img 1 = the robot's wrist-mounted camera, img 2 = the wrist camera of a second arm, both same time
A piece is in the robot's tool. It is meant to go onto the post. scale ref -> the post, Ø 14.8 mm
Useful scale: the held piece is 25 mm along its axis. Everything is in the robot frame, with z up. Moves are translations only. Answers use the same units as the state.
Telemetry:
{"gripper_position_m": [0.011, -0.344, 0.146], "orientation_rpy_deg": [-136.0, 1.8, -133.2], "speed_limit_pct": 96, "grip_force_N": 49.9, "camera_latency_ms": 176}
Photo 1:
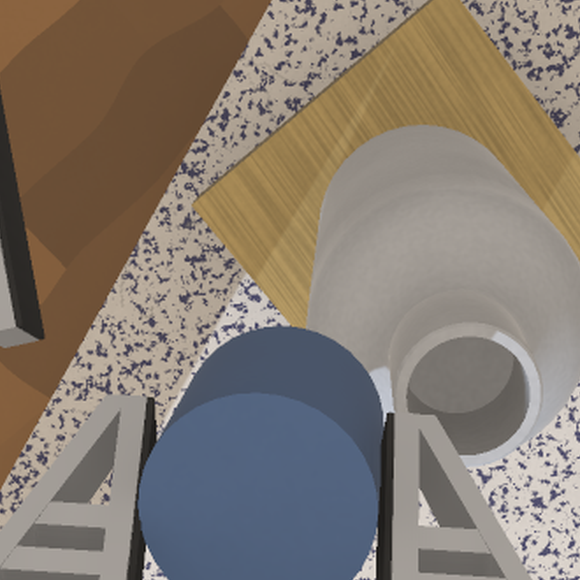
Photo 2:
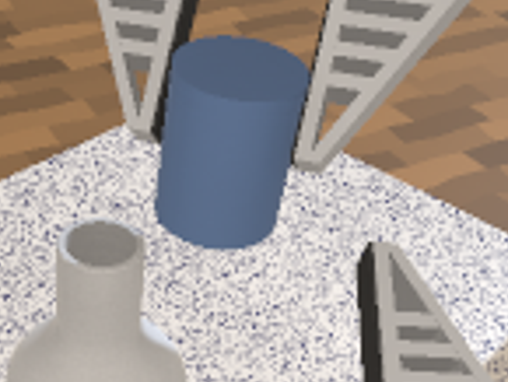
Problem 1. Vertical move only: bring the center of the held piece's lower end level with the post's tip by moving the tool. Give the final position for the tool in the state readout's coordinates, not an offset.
[0.011, -0.344, 0.136]
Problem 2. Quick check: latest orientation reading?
[-136.0, 1.8, -133.2]
